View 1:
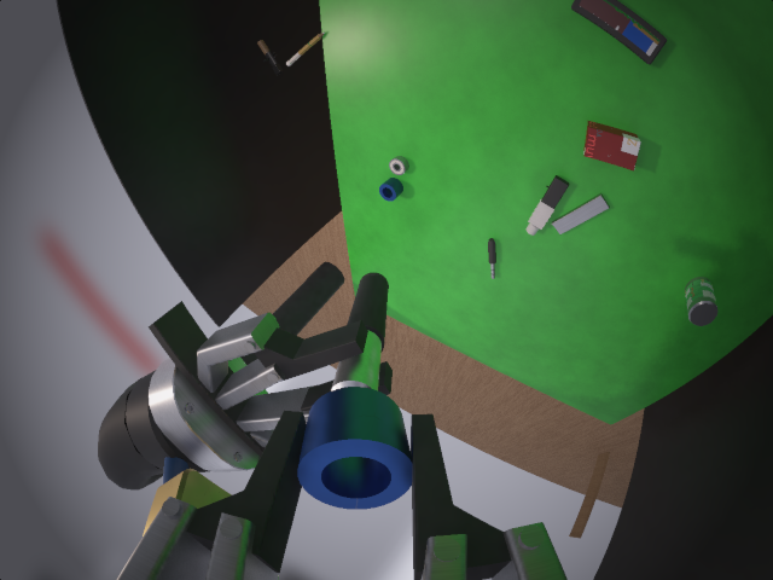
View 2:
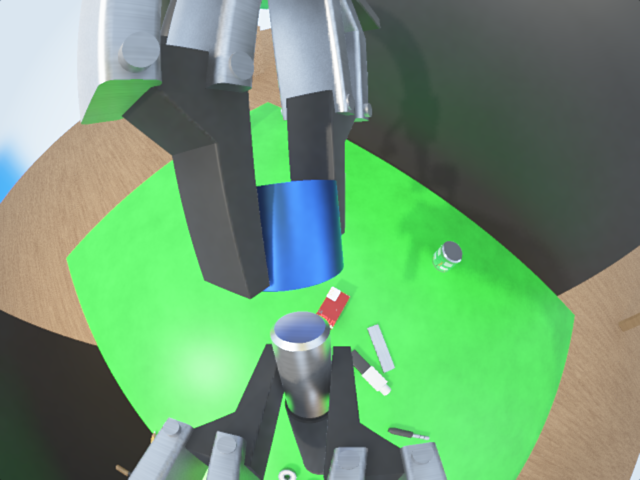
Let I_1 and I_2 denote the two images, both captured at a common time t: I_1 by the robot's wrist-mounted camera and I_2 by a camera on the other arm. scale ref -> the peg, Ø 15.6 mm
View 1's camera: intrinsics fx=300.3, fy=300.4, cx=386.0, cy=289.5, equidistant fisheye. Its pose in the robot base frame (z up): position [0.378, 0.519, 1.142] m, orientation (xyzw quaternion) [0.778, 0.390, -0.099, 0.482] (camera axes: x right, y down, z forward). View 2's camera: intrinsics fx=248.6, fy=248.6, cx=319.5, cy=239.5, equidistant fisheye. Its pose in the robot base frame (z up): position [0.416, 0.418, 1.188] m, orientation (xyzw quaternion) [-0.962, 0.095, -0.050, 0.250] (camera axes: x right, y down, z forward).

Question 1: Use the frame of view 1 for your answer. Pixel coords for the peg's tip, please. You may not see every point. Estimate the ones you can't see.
(353,401)

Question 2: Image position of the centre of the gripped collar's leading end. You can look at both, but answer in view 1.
(355,424)

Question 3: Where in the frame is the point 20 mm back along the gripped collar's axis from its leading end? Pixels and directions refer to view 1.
(356,478)

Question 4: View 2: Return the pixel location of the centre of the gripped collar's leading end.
(288,271)

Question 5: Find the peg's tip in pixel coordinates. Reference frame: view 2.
(299,326)

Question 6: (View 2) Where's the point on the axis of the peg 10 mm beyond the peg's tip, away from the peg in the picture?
(295,293)

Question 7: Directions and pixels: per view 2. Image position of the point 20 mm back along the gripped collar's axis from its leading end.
(278,188)

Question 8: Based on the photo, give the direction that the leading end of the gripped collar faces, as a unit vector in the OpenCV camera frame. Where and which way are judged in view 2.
[0.10, 0.98, 0.17]

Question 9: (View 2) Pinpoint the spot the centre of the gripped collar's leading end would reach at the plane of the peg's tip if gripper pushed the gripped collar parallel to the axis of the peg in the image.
(294,316)

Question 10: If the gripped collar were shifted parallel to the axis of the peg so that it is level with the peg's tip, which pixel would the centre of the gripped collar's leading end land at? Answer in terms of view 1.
(360,393)

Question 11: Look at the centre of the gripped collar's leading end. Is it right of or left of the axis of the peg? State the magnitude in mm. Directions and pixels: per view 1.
Right, 1.9 mm

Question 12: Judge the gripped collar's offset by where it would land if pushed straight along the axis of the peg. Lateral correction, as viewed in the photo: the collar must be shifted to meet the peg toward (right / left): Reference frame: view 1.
Left

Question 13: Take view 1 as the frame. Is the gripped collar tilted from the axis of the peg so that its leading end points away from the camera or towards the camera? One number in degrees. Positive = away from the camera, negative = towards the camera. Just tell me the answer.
9

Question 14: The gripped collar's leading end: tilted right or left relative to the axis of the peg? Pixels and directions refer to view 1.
Left

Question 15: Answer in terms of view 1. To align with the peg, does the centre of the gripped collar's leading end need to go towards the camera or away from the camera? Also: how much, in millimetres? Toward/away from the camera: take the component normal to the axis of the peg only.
Away, 4.1 mm

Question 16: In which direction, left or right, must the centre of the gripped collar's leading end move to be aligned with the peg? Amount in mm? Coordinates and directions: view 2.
Right, 1.1 mm

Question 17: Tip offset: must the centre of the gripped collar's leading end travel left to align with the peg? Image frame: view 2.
No

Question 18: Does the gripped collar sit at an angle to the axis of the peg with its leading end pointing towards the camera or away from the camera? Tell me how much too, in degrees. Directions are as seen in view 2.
Towards, 10 degrees
